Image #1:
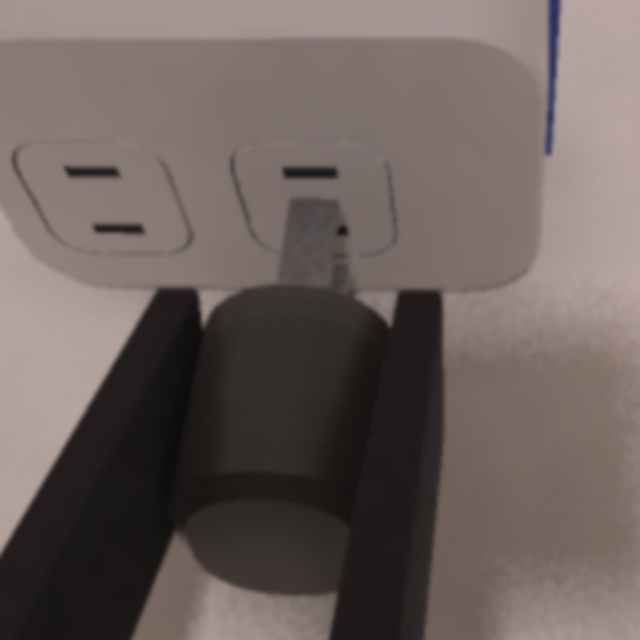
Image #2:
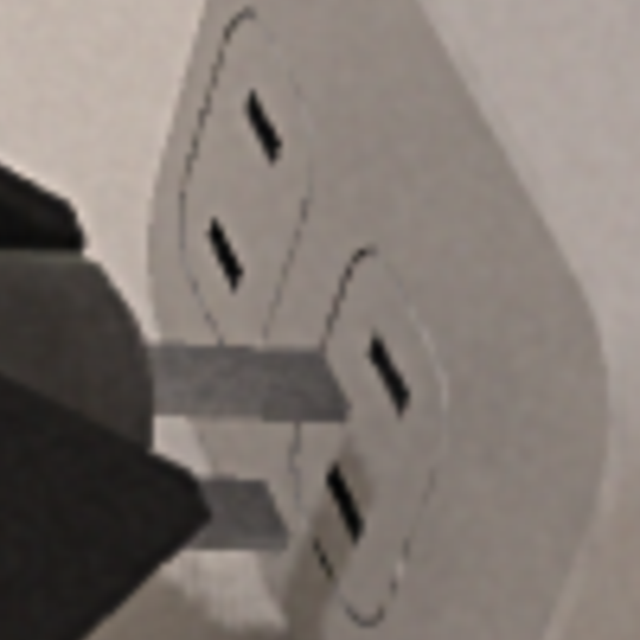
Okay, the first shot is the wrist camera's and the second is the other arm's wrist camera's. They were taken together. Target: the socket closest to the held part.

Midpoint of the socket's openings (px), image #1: [316, 202]
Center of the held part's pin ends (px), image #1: [321, 234]
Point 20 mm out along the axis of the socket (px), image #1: [302, 331]
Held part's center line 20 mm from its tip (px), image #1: [304, 357]
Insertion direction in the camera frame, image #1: [0.05, -0.88, 0.47]
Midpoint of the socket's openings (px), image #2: [366, 439]
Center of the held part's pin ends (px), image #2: [306, 452]
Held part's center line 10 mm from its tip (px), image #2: [182, 447]
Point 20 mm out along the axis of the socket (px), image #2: [110, 452]
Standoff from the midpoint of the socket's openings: 5.1 mm
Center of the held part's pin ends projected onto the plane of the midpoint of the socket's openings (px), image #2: [371, 448]
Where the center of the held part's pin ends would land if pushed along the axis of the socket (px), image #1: [324, 202]
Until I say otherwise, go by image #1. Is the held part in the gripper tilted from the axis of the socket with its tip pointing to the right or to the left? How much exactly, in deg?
1.5° right
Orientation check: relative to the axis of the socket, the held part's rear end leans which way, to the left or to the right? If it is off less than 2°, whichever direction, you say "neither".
neither
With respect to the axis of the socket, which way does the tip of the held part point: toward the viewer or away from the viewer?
Away
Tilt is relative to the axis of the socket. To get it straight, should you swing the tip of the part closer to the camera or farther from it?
closer
